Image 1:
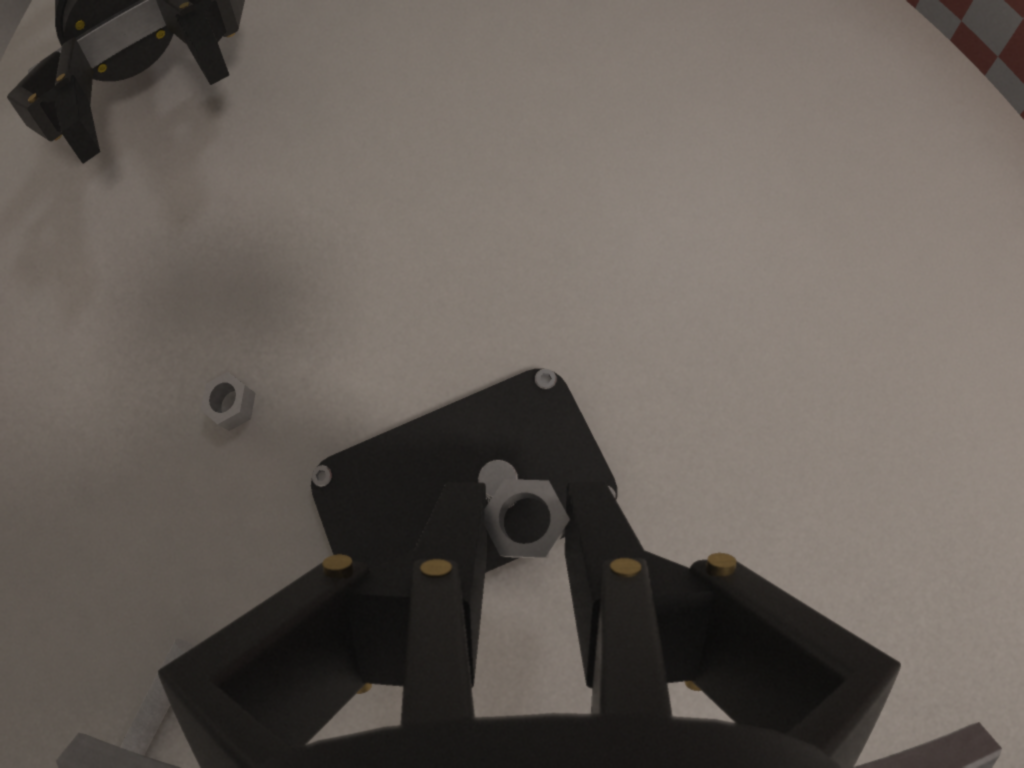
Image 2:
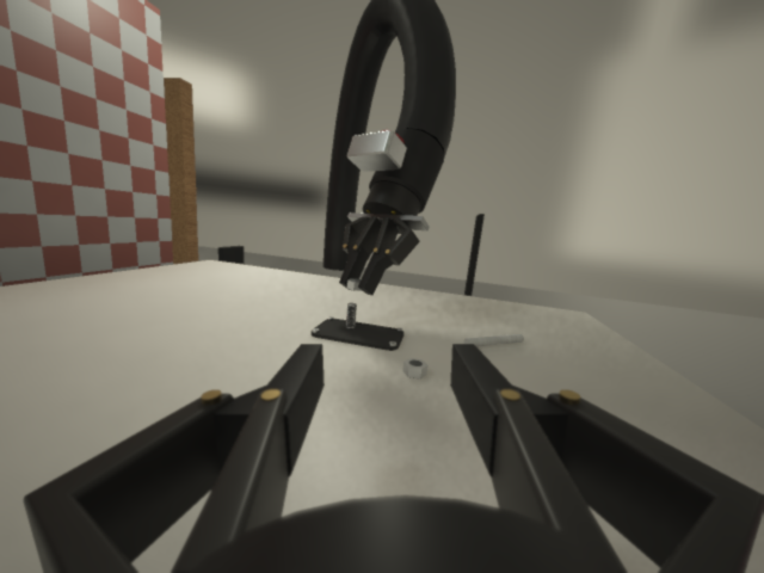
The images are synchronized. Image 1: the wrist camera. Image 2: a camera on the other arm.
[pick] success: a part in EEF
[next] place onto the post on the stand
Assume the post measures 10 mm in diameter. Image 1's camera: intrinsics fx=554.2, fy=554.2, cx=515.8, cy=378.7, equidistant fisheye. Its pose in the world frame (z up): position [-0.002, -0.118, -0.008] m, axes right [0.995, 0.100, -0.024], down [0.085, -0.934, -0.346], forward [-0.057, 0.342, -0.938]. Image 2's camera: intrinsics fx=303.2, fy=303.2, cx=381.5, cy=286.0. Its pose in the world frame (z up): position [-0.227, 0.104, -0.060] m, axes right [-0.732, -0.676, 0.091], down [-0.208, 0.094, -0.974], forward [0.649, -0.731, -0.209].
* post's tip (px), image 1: (497, 478)
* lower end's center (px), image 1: (527, 521)
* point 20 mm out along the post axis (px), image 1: (492, 462)
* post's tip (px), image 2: (352, 304)
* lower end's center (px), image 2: (355, 288)
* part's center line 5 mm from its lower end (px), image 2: (356, 284)
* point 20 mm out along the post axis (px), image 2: (353, 284)
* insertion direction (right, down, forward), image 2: [-0.09, 0.97, 0.21]
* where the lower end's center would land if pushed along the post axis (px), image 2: (354, 300)
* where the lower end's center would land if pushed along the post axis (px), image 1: (528, 526)
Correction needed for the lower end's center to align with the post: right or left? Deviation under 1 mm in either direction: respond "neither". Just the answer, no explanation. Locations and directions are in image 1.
left
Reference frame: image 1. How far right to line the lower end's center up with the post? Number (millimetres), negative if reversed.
-7
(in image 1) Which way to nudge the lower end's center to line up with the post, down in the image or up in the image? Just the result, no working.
up
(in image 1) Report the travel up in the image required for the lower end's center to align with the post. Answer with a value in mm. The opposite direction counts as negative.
12
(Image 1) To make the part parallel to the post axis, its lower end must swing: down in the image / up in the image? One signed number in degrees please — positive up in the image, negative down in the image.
0
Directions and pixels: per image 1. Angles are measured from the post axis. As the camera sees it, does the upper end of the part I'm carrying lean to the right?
No
